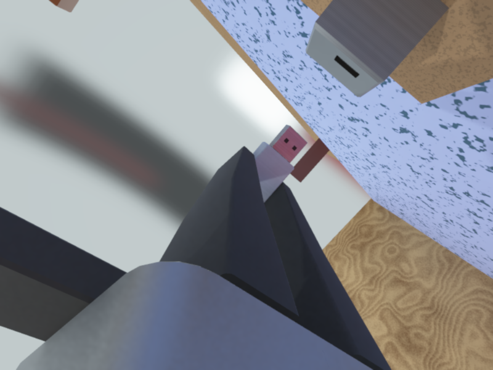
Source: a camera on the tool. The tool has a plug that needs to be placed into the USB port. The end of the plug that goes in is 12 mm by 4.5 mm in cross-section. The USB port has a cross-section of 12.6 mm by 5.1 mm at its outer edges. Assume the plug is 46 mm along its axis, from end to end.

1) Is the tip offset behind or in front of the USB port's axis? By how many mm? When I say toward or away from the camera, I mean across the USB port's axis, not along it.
0.0 mm
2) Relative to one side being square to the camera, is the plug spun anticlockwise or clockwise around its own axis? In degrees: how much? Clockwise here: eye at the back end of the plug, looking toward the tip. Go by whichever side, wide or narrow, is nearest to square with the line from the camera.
24° clockwise
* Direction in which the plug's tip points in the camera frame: [0.64, -0.75, -0.13]
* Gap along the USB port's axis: 34.2 mm
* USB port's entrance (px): [346, 66]
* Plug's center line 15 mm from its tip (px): [274, 159]
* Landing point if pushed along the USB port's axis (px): [351, 70]
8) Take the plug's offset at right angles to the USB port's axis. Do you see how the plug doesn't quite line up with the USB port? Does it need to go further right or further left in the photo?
It needs to go further left.
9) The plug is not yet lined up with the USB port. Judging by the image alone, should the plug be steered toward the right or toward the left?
Toward the left
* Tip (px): [297, 133]
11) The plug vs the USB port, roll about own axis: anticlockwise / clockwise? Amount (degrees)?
23° clockwise
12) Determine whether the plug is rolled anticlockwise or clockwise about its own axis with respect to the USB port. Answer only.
Clockwise
